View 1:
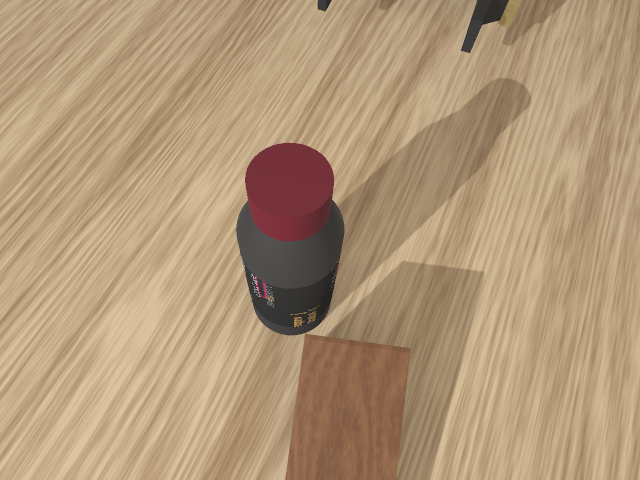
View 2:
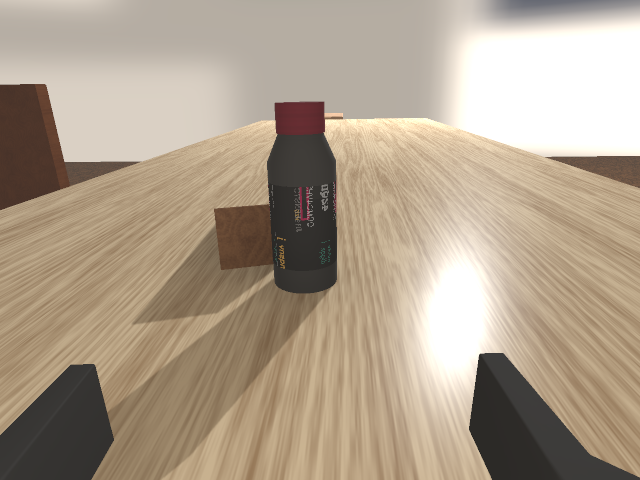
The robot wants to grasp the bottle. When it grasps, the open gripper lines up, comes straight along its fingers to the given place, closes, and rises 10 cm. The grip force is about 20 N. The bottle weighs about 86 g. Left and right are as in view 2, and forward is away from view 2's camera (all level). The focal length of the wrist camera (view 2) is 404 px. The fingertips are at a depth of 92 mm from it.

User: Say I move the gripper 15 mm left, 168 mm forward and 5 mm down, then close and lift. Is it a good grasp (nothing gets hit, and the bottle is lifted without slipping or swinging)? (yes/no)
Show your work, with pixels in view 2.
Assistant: Open fingertips: (218, 214) and (353, 211)
Their height above the table: 44 mm
Way in: clear.
The fingers overlap it by 24 mm from their tips.
Width at the pads: 39 mm
Once gripped, the pads press on it head-on.
Weight: about 86 g
Center of mass: (303, 206)
The pads can hold that.
Answer: yes

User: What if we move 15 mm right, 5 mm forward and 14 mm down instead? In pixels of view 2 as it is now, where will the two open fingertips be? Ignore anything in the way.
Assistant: (187, 433) and (521, 423)

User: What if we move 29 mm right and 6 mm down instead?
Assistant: (233, 422) and (593, 412)
